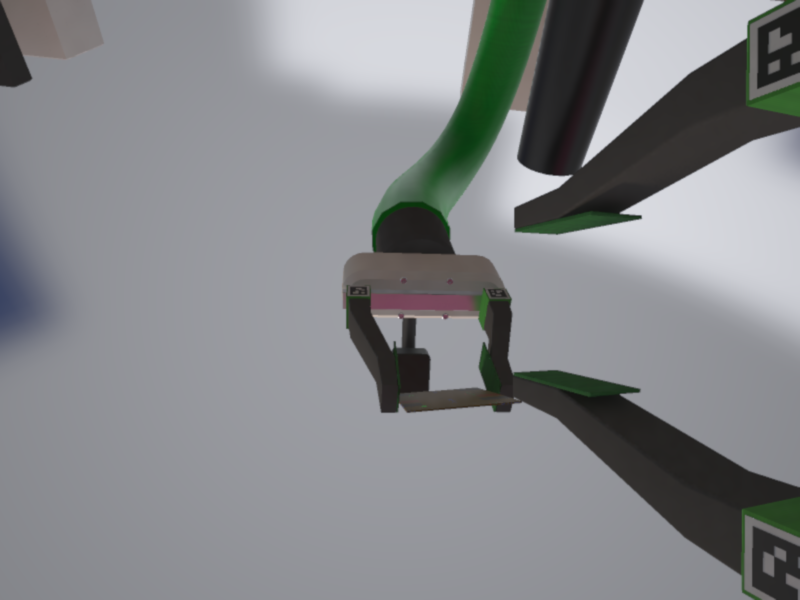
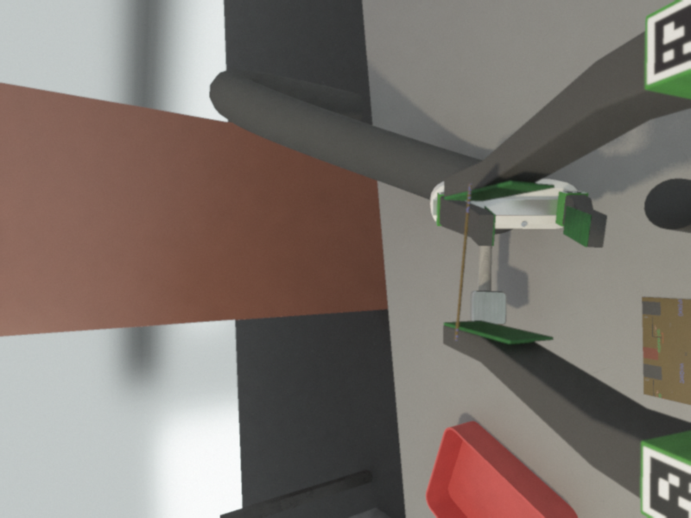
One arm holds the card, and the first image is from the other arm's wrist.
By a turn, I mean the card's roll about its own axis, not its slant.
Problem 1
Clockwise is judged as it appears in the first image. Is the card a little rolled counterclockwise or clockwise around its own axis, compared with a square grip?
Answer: counterclockwise
